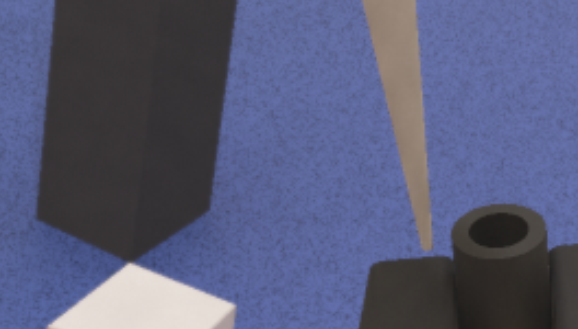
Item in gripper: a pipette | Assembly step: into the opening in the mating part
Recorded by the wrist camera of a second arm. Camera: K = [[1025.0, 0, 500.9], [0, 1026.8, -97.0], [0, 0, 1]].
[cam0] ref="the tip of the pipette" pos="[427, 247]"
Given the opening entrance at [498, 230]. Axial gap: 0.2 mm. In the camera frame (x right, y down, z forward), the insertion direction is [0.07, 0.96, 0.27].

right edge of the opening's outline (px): [528, 226]
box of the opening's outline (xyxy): [468, 212, 529, 248]
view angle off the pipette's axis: 56°
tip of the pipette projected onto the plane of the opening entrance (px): [427, 248]

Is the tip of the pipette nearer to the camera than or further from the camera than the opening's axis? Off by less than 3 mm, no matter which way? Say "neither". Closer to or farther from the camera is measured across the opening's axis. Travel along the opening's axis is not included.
neither

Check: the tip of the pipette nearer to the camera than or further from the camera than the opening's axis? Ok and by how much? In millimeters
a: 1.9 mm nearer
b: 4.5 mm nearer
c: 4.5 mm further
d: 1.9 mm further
a

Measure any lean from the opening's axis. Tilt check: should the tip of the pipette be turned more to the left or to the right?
left

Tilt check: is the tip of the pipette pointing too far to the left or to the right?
right
